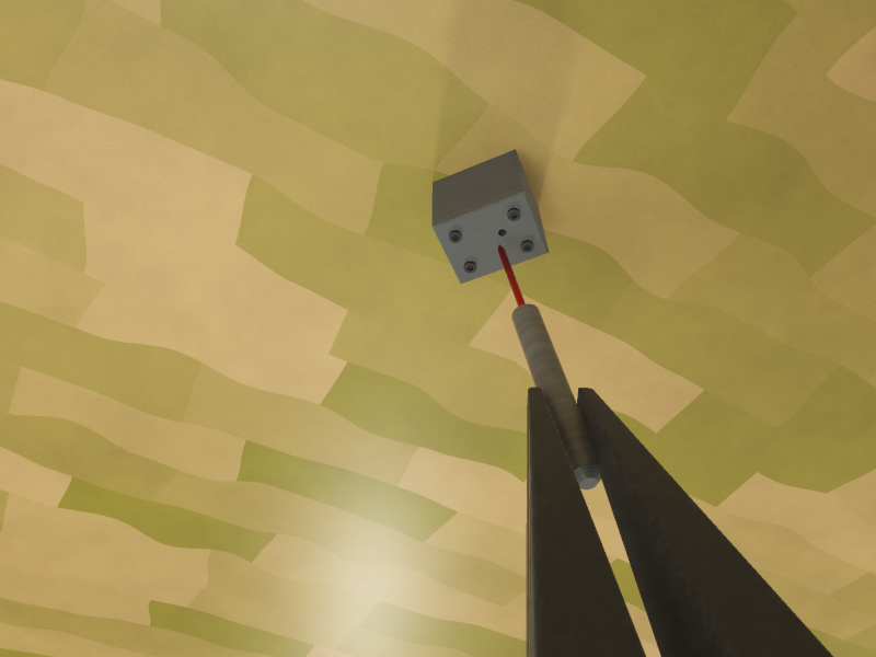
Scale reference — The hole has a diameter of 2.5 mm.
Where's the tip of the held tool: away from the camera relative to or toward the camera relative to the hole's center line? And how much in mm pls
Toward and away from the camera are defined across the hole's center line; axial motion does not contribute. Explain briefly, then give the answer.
Tip at (499, 244), hole at (502, 232)
Gap along the axis ≈ 7.1 mm
Pushed straight in, it lands at (497, 232)
Its miss has a component of 0.8 px toward the camera
Scale that way ≈ 2.81 px/mm
Offset = 0.8 / 2.81 = 0.3 mm
Answer: Toward, 0.3 mm
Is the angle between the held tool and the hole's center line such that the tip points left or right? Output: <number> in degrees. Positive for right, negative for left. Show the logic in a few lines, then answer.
Tip at (499, 244)
50 mm back along its center line: (539, 353)
If it were straight, that would be at (513, 350)
The difference has a component of 25.9 px right
At about 4.1 px/mm, that's 25.9 / 4.1 = 6.3 mm
Its tail end leans asin(6.3 / 50) = 7° that way, so its tip points left
Answer: -7
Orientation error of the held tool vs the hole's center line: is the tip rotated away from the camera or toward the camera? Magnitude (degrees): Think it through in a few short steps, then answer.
Tip at (499, 244)
50 mm back along its center line: (539, 353)
If it were straight, that would be at (513, 350)
The difference has a component of 7.1 px away from the camera
At about 3.11 px/mm, that's 7.1 / 3.11 = 2.3 mm
Its tail end leans asin(2.3 / 50) = 3° that way, so its tip points toward the camera
Answer: Toward, 3 degrees
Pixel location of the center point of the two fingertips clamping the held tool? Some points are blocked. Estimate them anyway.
(558, 396)
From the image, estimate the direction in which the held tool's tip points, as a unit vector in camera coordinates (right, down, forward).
[-0.13, -0.63, 0.77]
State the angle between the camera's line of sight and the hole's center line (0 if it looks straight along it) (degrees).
31 degrees
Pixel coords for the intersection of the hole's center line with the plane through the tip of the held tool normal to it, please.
(504, 244)
